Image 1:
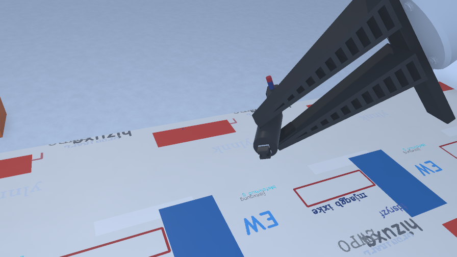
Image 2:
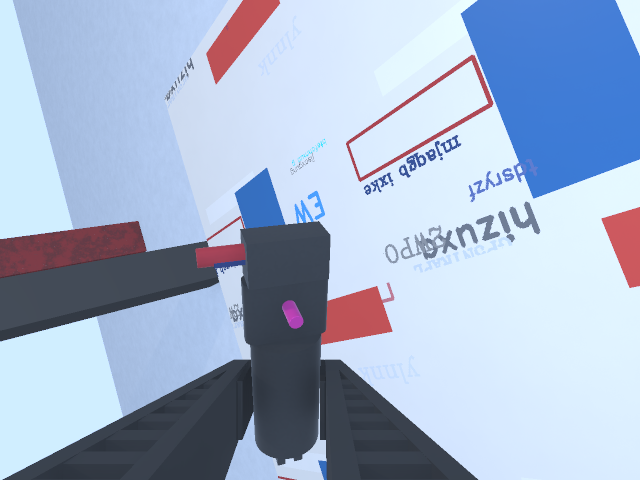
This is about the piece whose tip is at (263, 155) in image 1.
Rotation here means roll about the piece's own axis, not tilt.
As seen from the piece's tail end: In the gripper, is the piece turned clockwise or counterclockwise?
counterclockwise

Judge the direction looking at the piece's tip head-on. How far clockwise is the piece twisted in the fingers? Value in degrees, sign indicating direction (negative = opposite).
18

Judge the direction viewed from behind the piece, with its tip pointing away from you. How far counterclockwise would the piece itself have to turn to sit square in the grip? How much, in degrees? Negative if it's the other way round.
-18

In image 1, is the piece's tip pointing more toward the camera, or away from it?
toward
